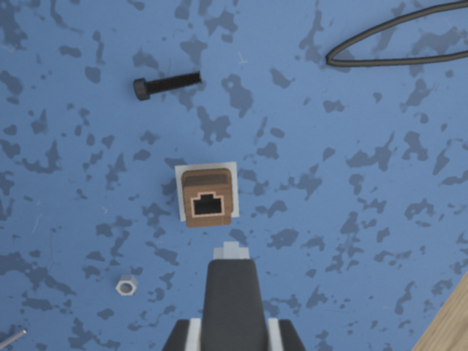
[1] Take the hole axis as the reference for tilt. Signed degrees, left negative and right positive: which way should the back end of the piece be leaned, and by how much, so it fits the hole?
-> +3°
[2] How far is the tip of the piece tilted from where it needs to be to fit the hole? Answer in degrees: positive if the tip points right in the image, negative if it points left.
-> +3°
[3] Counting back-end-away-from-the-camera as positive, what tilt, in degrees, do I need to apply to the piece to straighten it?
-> 3 degrees
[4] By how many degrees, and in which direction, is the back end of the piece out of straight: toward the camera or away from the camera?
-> 3°, toward the camera
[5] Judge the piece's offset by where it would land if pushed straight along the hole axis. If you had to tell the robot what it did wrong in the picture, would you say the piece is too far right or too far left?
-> I'd say it's too far right.
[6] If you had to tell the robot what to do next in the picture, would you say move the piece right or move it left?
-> I'd say move it left.
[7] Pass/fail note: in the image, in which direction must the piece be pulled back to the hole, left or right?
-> Left
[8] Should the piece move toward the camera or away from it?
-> toward
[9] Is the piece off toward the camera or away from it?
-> away
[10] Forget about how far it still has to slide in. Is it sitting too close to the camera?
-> No
